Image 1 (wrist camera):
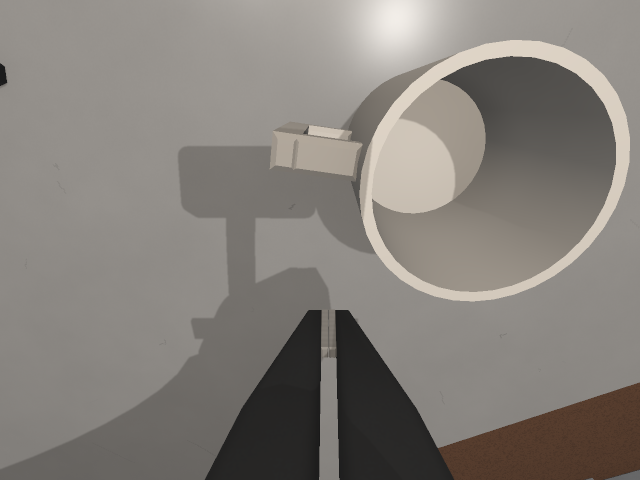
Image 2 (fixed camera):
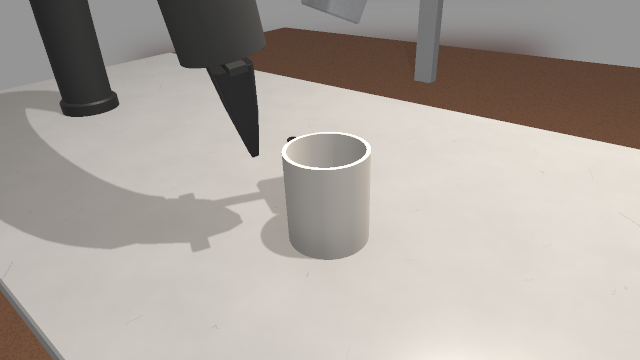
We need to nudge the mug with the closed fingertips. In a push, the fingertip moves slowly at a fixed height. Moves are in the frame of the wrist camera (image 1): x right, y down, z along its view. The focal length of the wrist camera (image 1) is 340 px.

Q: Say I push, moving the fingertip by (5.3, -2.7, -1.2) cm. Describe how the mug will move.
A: It slides, and turns counterclockwise by about 35° (seen from above).

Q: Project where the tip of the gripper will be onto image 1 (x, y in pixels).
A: (485, 241)

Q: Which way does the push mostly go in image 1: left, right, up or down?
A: right

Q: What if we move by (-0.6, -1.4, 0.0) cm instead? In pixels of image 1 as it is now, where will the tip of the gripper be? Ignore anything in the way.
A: (313, 277)

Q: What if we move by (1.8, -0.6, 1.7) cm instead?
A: (369, 291)

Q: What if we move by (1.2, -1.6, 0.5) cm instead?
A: (357, 270)
